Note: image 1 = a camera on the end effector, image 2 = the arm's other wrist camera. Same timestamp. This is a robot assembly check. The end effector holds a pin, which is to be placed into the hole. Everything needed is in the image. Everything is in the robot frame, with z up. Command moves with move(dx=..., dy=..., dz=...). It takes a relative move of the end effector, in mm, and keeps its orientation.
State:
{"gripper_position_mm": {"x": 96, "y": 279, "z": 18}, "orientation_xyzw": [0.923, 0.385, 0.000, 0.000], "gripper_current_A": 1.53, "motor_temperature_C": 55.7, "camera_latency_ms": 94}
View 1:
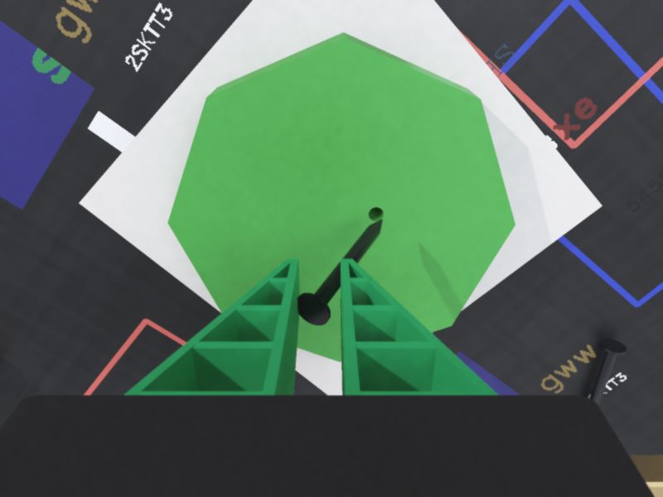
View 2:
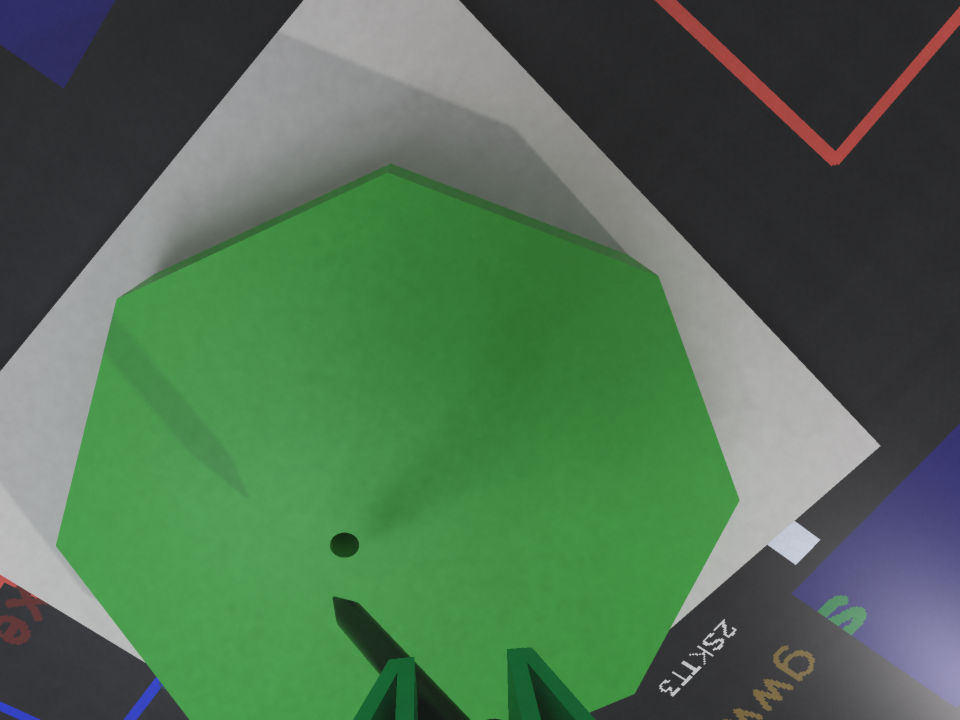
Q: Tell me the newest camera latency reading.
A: 94 ms
